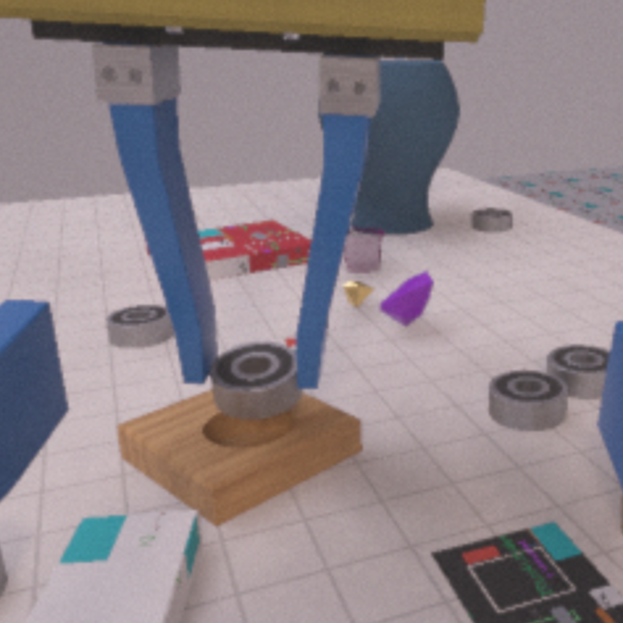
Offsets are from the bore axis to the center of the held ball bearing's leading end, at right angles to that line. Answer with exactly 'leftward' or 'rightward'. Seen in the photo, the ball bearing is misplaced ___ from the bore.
rightward
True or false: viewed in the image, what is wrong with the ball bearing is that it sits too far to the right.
True
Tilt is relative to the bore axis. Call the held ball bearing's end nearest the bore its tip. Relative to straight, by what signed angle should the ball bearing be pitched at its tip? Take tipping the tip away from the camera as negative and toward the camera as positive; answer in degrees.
+10°
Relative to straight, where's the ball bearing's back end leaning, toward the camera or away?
It's leaning toward the camera.
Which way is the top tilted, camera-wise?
Toward the camera.
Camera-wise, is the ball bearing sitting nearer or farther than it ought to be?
farther
